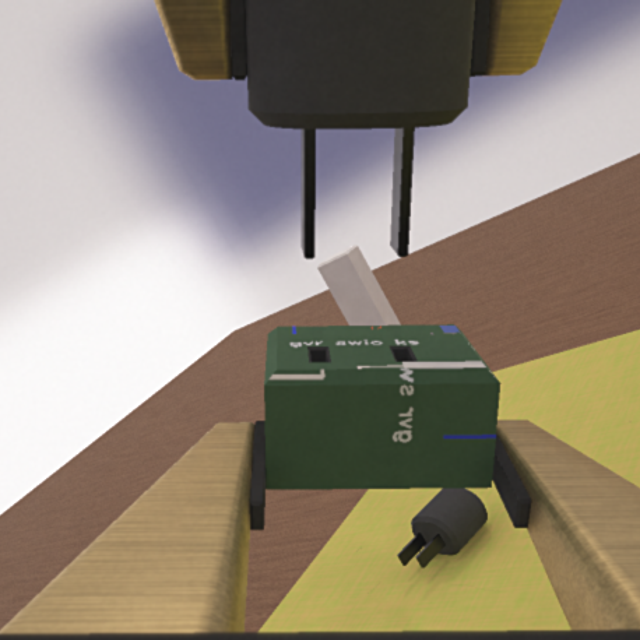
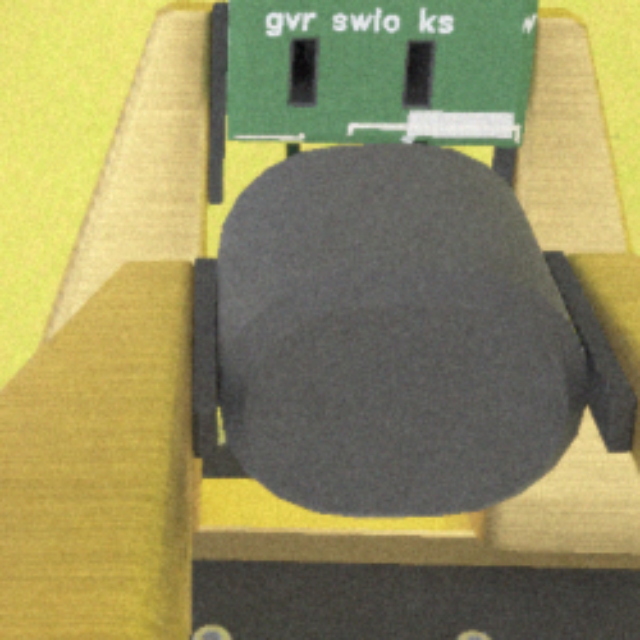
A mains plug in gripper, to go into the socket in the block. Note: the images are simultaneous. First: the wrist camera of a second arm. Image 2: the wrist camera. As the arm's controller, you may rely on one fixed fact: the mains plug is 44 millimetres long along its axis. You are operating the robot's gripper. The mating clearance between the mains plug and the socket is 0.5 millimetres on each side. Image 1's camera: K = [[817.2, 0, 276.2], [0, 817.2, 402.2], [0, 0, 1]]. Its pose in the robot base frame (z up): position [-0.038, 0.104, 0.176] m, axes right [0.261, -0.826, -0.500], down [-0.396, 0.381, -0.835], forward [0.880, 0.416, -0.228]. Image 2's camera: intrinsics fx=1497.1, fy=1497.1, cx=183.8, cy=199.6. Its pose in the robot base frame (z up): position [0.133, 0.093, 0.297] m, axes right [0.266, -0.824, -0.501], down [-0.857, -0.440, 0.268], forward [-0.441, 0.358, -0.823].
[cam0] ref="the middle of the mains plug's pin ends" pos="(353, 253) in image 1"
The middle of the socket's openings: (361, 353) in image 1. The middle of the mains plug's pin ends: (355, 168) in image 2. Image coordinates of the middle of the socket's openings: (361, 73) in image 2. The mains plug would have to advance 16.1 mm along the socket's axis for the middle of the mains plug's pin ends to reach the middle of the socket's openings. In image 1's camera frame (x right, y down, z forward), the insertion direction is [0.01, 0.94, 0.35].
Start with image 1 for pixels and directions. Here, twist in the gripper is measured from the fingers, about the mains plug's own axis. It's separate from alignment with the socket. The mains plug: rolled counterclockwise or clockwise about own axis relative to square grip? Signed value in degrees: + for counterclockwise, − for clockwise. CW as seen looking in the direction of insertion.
0
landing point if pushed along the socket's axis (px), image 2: (342, 113)
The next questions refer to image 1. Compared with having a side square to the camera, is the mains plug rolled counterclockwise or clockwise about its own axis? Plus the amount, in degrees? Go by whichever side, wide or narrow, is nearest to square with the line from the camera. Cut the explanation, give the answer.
counterclockwise, 7°
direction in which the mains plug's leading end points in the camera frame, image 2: [0.02, -0.44, 0.90]
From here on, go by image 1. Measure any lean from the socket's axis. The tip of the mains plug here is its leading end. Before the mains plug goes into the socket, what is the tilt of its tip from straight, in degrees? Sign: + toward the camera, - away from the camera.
-2°
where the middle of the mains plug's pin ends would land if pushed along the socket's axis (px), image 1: (351, 363)
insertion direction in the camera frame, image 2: [0.02, -0.40, 0.92]
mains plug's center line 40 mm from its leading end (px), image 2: (399, 385)
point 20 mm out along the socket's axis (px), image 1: (364, 220)
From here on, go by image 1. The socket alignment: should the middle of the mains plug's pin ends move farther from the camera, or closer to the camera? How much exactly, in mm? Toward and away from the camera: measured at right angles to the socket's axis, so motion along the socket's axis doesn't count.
farther, 4.9 mm
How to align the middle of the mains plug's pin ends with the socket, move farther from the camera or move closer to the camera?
farther
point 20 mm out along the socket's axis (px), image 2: (380, 139)
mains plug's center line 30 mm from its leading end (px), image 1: (359, 15)
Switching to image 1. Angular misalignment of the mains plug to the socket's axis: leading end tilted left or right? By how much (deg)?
0°
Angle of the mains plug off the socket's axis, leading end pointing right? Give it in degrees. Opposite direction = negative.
0
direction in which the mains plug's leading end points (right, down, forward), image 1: [0.01, 0.92, 0.39]
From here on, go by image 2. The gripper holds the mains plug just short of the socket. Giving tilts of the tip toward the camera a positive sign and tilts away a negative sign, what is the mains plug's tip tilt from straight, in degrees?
+2°
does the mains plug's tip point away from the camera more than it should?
no
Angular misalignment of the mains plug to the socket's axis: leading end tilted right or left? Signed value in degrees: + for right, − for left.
1
